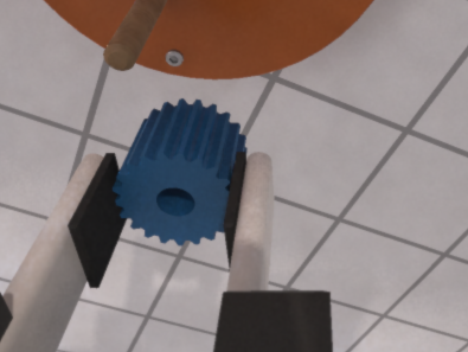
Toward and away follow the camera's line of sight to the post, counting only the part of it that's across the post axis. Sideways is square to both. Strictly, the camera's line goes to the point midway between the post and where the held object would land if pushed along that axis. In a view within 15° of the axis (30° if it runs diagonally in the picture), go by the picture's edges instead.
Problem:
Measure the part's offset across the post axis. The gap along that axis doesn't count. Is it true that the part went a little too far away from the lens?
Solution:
Yes
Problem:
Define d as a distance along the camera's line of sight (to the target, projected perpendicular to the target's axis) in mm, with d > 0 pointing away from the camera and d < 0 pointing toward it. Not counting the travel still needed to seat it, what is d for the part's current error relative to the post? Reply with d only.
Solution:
14
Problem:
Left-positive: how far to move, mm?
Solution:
24 mm
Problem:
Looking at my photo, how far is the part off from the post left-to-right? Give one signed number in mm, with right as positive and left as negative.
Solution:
+24 mm
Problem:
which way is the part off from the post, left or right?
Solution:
right
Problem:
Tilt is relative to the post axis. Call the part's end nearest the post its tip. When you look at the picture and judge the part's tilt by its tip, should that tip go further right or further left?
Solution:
The tip should go further left.
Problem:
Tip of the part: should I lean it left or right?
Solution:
Left.
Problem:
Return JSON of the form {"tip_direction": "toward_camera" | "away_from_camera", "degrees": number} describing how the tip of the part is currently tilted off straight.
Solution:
{"tip_direction": "away_from_camera", "degrees": 3}
